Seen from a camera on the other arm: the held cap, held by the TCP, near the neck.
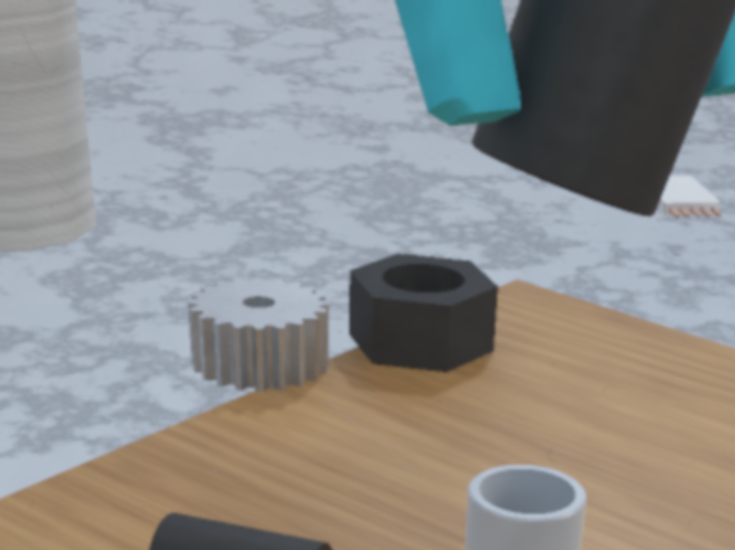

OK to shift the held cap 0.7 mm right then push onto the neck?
No. That move goes the wrong way. Swing the held cap's top 16 degrees left and 12 degrees toward the camera, pivoting on its lower end. Move the held cap 0.7 mm left. Then slide it straight on.
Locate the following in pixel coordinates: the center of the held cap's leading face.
[562, 181]
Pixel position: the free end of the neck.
[527, 490]
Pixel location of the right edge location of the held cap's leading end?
[653, 217]
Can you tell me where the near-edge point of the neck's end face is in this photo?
[524, 519]
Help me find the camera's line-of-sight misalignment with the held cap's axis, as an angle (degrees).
86
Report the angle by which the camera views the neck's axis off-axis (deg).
62
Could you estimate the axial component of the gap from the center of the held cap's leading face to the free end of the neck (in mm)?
29.0
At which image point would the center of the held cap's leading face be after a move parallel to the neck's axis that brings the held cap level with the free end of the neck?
[534, 491]
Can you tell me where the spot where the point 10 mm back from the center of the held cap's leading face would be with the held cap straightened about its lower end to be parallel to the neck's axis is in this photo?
[573, 53]
